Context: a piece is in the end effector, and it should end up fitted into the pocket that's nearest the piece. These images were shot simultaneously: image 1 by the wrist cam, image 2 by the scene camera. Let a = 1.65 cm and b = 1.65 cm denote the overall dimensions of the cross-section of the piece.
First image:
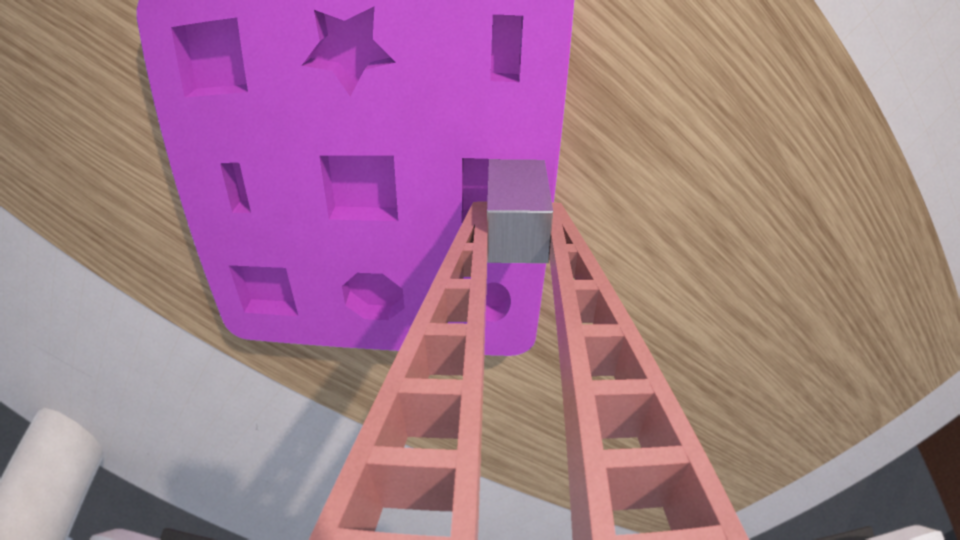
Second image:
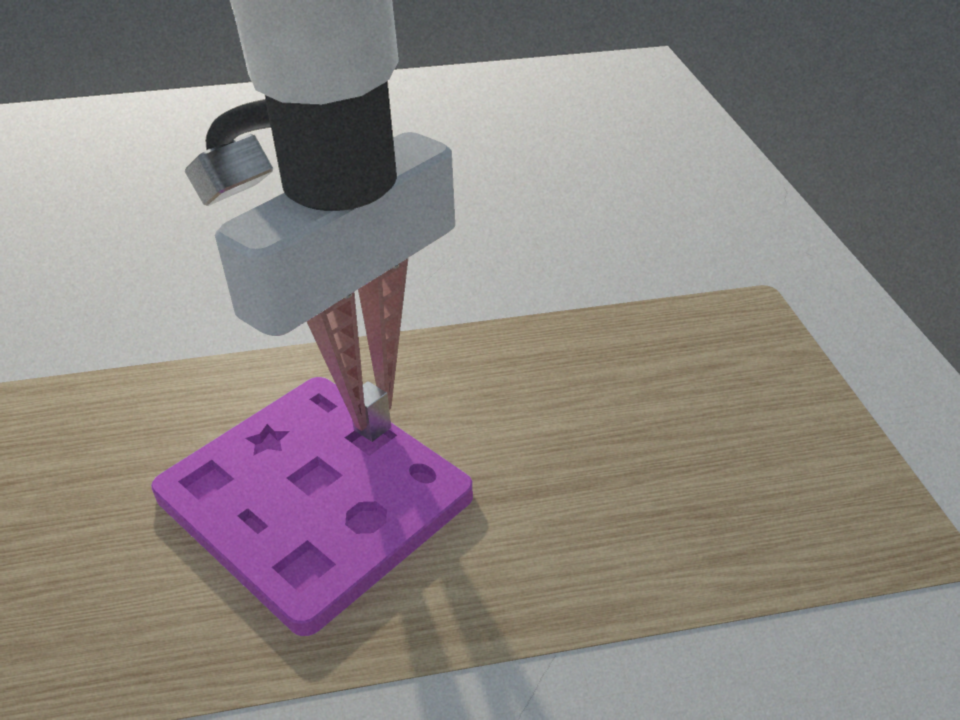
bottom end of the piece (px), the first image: (516, 183)
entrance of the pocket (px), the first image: (499, 192)
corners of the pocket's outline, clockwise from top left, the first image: (462, 157), (540, 161), (533, 225), (461, 222)
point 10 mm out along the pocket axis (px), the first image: (499, 209)
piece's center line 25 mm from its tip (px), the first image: (518, 228)
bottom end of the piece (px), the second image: (372, 429)
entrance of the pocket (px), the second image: (370, 436)
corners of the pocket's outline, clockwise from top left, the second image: (343, 437), (372, 417), (397, 435), (369, 456)
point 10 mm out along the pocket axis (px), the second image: (369, 424)
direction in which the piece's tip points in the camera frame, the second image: [0.02, 0.76, 0.65]
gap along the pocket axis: 0.0 cm
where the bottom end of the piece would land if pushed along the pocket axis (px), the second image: (372, 429)
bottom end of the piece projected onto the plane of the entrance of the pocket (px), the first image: (516, 182)

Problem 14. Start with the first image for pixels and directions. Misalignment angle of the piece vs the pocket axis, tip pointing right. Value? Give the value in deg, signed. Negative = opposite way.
0

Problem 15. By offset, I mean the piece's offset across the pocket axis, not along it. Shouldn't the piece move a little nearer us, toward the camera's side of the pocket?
No

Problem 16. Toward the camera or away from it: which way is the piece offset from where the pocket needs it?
Toward
